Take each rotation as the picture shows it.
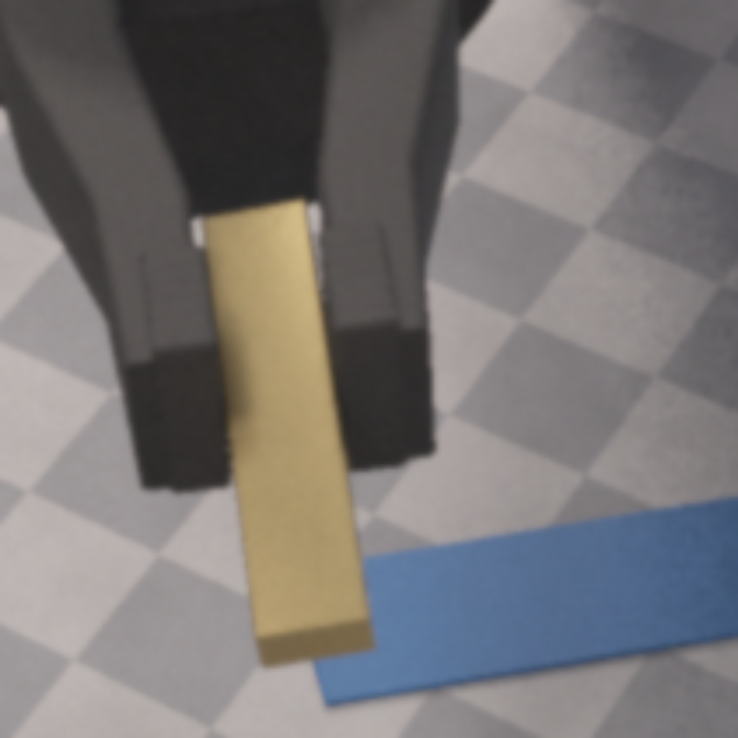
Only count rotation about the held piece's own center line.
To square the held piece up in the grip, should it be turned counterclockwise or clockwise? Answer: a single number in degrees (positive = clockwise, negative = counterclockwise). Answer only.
+5
